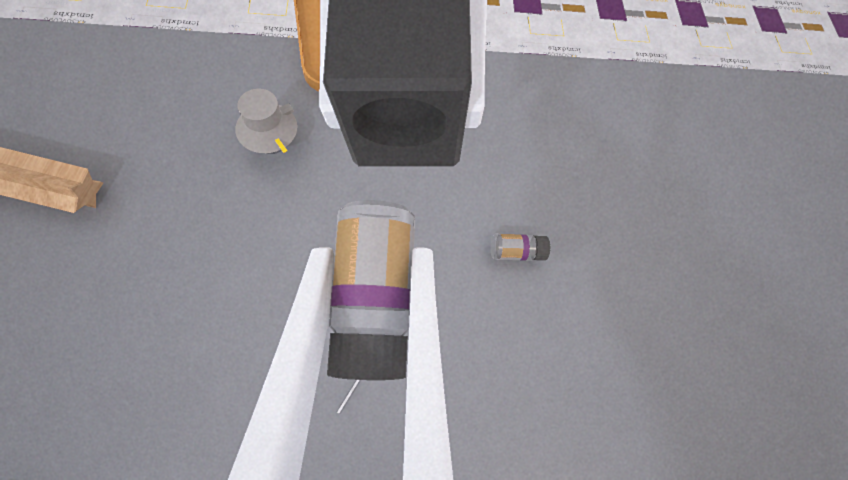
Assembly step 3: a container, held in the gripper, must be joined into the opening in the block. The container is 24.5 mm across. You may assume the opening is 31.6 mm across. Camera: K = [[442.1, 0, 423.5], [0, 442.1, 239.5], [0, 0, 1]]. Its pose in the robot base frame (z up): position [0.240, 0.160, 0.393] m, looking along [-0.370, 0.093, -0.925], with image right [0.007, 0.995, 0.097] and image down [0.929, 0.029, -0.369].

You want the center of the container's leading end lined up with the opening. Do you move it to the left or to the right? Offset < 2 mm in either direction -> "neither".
Right
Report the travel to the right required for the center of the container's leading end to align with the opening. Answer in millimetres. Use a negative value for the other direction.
+6.7
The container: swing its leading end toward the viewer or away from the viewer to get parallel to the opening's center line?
Away
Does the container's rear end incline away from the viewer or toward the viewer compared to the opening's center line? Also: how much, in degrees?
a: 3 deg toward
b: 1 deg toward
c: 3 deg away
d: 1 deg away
c
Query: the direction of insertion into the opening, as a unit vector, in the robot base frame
[-0.99, 0.00, 0.12]
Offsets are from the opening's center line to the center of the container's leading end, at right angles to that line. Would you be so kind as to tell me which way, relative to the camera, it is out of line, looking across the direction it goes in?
Away from the camera
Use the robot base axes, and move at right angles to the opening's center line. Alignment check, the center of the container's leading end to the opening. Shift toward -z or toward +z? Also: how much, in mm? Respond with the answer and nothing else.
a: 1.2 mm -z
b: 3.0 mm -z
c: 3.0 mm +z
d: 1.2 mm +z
c
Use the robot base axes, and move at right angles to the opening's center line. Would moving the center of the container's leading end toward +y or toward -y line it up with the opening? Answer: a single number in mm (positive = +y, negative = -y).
+6.6
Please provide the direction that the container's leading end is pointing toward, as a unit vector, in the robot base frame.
[-0.98, 0.03, 0.18]
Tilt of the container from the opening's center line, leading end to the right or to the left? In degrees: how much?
2 deg right
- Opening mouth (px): (400, 124)
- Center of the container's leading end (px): (377, 209)
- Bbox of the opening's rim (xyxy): [352, 98, 447, 146]
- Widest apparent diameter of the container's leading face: 64 px
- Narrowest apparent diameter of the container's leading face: 17 px
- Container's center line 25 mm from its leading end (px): (372, 287)
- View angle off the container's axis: 75 deg
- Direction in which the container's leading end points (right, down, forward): [0.04, -0.98, 0.20]
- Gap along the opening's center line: 28.8 mm
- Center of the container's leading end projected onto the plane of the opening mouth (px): (379, 128)
